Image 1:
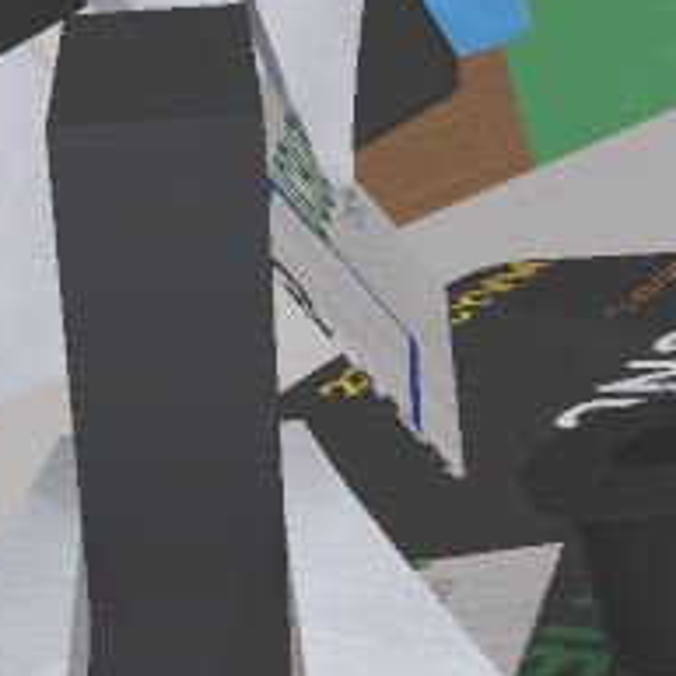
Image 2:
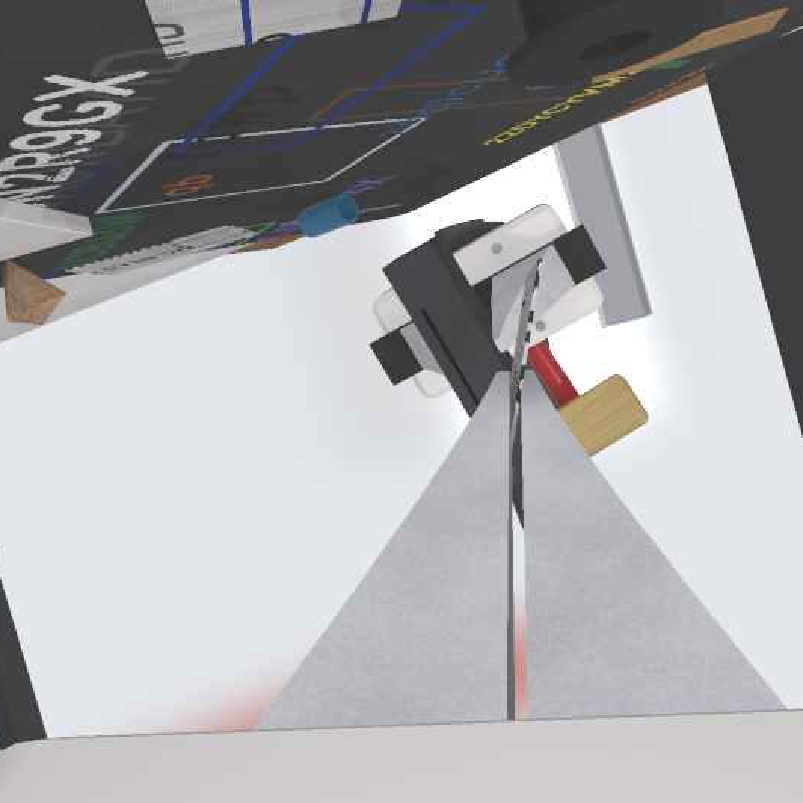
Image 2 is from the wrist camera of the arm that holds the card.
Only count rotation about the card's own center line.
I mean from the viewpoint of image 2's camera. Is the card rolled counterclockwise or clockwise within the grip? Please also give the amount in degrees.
clockwise, 12°
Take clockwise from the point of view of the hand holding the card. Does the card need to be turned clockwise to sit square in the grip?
no
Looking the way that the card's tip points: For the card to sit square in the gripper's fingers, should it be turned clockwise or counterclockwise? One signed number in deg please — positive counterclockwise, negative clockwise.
12
